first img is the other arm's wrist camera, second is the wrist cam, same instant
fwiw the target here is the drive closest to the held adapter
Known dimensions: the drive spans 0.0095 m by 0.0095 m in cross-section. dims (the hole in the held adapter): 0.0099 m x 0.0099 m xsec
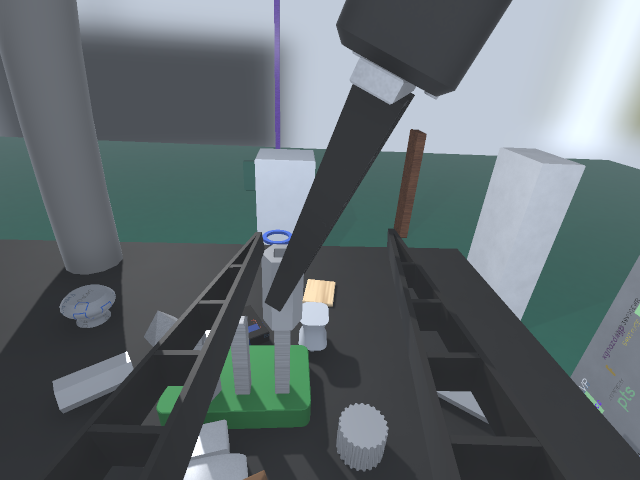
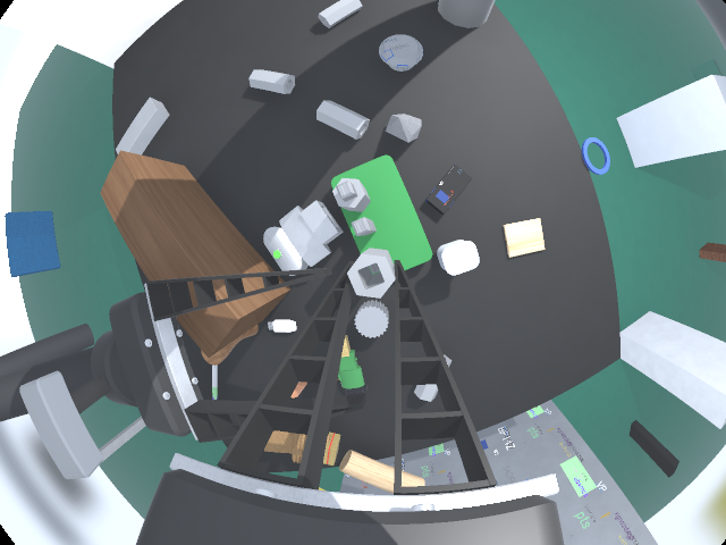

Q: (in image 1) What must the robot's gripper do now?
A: It's lined up and straight, so guide it straight on.
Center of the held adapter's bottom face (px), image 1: (282, 319)
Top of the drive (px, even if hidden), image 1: (282, 319)
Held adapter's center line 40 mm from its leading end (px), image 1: (283, 259)
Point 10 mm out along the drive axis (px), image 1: (282, 305)
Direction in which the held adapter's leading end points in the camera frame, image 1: [-0.05, 0.89, 0.46]
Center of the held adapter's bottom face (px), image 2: (376, 264)
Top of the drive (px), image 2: (376, 264)
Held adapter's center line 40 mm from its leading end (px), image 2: (371, 274)
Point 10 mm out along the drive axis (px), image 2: (375, 266)
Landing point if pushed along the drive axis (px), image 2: (376, 264)
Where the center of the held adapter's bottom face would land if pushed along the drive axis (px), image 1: (282, 319)
